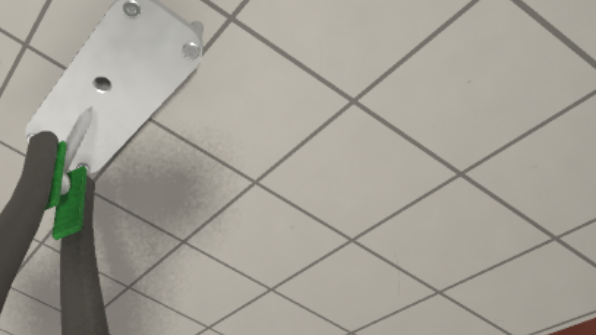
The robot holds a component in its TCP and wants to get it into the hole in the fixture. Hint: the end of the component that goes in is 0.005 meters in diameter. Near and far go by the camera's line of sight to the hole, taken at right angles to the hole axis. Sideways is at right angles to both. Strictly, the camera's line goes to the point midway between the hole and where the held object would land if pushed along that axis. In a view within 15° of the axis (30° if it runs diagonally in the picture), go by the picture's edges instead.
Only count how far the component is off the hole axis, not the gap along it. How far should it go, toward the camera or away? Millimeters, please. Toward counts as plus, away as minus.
+3 mm
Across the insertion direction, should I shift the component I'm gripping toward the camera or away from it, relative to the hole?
I should shift it toward the camera.
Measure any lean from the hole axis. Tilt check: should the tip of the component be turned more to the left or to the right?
left
